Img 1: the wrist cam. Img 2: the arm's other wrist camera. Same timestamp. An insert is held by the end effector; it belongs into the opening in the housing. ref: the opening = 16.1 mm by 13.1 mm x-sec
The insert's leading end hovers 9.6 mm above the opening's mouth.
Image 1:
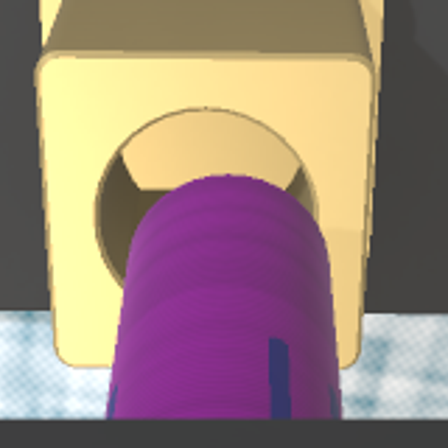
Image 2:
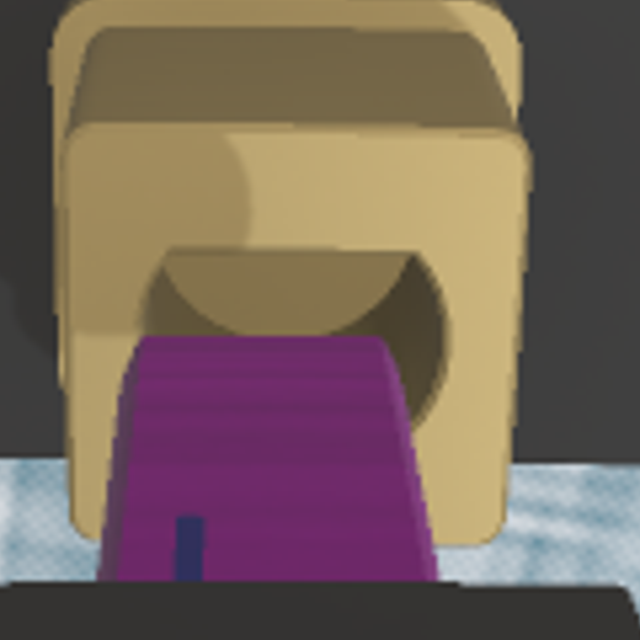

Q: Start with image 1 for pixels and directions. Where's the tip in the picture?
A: [228, 273]
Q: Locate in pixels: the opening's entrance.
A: [206, 222]
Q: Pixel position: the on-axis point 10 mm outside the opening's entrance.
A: [203, 274]
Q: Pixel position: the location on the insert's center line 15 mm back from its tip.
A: [225, 376]
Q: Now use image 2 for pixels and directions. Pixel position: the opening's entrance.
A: [292, 344]
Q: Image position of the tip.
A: [261, 413]
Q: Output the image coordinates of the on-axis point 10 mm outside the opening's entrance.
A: [297, 417]
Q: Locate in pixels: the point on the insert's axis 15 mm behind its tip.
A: [265, 533]
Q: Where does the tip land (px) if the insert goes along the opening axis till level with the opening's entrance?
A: [259, 343]
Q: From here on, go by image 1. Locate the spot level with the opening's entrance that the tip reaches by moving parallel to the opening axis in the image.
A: [230, 223]
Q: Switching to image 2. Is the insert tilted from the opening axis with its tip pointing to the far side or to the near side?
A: Far side
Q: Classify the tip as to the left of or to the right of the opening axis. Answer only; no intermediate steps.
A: Left
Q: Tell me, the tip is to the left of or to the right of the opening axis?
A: Left
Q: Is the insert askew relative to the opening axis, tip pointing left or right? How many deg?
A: Left, 0.3°
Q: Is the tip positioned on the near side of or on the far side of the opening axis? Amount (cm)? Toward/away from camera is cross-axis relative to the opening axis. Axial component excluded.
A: Near side, 0.01 cm
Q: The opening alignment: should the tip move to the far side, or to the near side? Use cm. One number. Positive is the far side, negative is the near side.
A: 0.01
